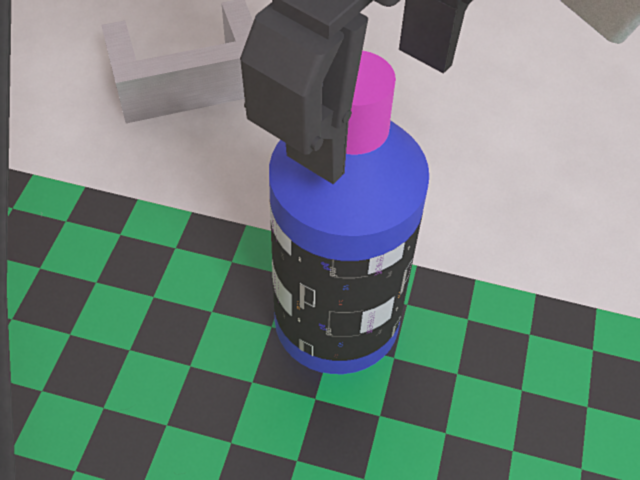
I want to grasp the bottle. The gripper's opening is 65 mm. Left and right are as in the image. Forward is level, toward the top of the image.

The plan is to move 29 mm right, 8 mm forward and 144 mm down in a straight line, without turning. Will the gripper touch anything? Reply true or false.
true
